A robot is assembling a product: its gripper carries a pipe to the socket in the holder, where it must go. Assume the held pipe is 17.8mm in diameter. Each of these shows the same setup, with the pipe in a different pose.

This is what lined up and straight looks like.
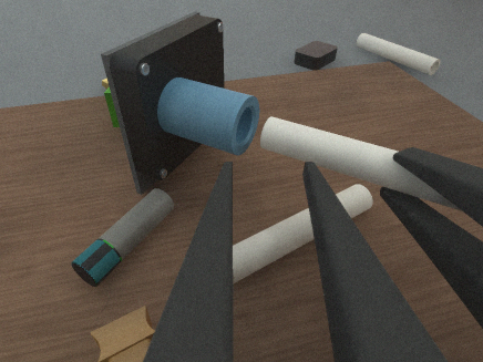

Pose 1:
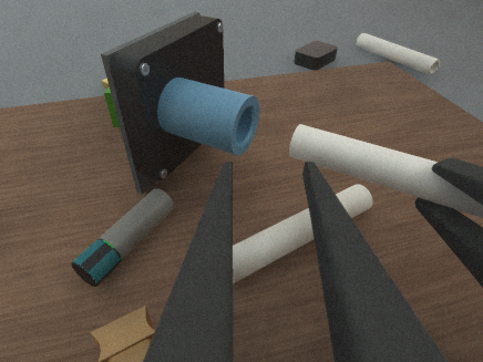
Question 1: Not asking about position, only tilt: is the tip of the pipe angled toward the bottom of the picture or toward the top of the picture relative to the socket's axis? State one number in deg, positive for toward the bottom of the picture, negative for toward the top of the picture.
0
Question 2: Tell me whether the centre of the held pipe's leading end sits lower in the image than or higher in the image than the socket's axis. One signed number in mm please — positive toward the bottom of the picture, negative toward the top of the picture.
-0.2
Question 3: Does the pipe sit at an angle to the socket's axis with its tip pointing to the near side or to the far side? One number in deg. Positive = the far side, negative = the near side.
0
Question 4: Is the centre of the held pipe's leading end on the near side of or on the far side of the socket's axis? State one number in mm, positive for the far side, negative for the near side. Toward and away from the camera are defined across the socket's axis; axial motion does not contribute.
0.7

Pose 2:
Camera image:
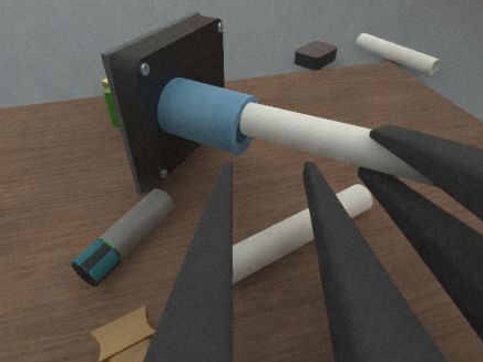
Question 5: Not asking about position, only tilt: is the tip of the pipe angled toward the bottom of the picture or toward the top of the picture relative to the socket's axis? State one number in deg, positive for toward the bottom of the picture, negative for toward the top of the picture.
2
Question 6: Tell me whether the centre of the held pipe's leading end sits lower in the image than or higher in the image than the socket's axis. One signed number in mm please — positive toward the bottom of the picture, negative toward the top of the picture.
-4.3
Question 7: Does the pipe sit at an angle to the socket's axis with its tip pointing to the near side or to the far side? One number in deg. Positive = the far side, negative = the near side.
4
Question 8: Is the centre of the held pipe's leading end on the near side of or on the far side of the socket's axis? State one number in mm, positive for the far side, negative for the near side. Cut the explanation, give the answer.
-2.5
